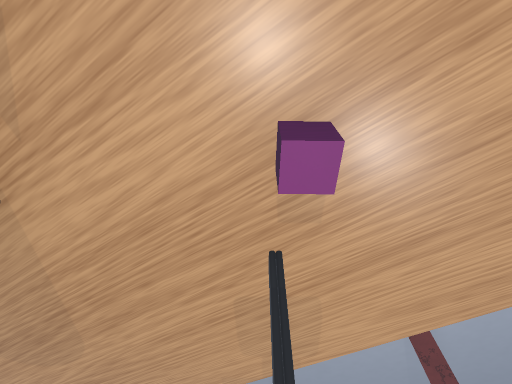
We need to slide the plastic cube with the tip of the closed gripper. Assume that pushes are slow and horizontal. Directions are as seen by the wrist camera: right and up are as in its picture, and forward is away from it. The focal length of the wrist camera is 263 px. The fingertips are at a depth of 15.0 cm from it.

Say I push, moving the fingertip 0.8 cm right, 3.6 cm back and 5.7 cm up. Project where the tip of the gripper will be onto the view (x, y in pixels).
[300, 147]

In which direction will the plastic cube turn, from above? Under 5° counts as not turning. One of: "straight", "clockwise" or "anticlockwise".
clockwise

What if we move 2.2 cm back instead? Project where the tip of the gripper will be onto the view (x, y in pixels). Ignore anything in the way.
[278, 268]

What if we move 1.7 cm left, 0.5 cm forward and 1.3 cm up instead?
[246, 233]
